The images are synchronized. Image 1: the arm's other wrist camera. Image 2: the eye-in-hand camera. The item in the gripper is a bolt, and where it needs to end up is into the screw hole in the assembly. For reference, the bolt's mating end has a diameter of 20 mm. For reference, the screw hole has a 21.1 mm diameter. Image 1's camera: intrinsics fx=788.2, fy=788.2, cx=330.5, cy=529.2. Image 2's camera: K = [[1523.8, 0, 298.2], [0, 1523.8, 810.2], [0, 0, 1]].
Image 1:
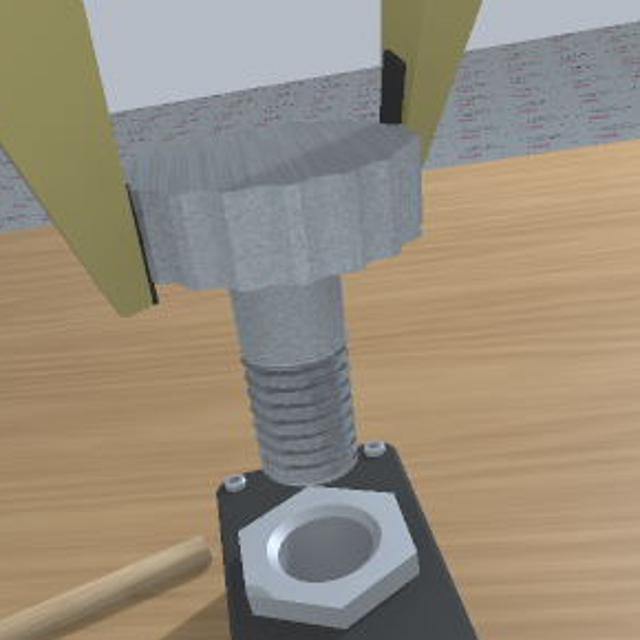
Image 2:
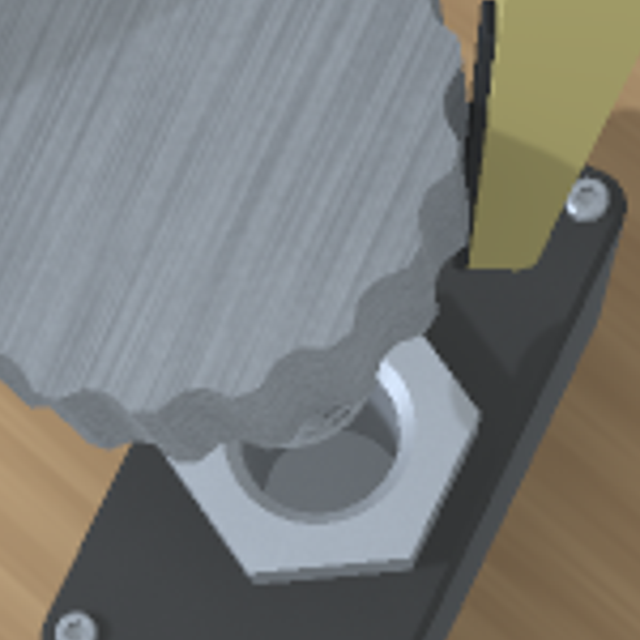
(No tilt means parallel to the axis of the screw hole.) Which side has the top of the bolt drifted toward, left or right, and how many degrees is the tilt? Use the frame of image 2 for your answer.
Left, 6°
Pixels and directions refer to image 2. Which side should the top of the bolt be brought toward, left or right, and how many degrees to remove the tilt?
Right, 6°
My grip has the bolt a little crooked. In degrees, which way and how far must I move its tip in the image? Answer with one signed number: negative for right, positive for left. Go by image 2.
6°
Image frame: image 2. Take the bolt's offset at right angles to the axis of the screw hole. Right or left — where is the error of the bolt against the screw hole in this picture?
Left
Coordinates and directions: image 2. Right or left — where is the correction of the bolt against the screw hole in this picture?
Right
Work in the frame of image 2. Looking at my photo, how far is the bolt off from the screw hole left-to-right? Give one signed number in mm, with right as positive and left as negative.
-1 mm
